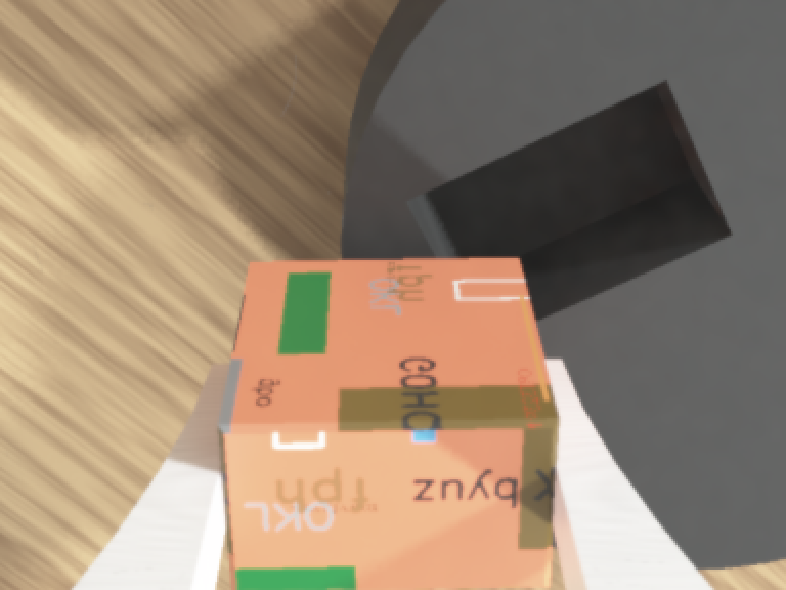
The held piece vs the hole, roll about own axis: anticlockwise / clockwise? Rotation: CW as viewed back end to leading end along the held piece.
clockwise
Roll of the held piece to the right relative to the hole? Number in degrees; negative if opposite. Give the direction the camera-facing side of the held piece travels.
+26
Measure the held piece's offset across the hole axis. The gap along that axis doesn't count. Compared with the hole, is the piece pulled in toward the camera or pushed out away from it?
Pushed out
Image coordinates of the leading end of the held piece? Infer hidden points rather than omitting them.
[385, 331]
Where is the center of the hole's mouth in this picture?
[570, 218]
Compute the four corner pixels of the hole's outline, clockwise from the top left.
[405, 201], [666, 79], [732, 235], [483, 344]
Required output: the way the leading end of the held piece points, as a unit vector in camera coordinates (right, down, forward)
[-0.03, -0.41, 0.91]
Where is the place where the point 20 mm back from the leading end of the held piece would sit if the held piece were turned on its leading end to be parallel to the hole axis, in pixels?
[386, 402]
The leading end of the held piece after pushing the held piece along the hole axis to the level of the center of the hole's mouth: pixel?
[385, 311]
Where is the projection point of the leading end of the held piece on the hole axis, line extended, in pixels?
[577, 235]
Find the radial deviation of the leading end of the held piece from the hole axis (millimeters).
33.0
